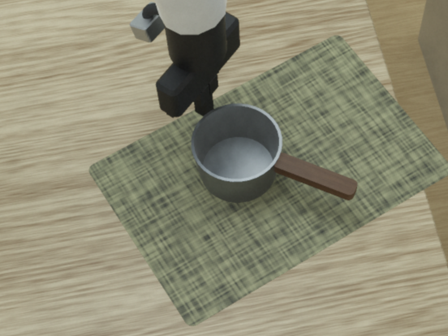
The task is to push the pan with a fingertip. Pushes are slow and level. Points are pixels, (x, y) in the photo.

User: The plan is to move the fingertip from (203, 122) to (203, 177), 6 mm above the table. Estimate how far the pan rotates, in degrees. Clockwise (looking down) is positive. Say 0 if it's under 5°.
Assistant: -44
